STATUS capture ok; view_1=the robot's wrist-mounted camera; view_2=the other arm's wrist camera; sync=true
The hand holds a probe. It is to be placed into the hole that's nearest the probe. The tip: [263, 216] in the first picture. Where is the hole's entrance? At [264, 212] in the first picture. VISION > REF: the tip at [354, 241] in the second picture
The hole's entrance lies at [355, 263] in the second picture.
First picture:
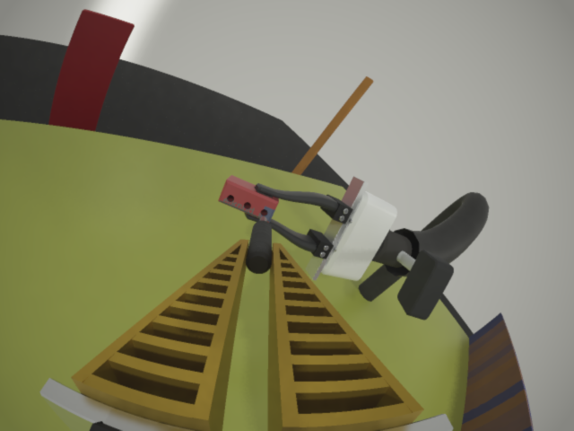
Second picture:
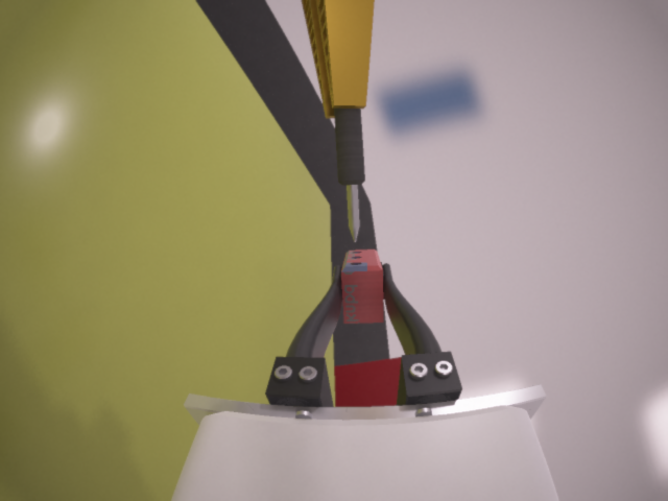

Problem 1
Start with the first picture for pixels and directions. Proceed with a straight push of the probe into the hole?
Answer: Yes. It's lined up and straight, so push it straight in.
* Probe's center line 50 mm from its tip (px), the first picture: [261, 239]
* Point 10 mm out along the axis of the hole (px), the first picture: [263, 216]
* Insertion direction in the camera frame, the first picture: [-0.05, -0.29, 0.95]
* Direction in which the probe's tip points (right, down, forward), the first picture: [-0.05, -0.29, 0.96]
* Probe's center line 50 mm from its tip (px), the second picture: [349, 144]
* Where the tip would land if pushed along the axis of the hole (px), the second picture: [356, 263]
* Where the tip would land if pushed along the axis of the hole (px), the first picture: [264, 212]
